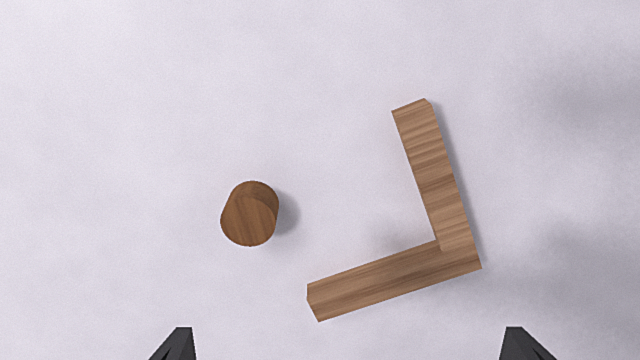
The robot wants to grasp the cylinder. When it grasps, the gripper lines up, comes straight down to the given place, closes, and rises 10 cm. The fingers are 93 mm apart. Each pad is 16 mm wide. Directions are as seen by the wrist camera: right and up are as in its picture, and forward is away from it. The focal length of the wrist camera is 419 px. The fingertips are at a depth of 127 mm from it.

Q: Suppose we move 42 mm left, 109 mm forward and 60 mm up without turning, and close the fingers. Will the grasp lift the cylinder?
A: No
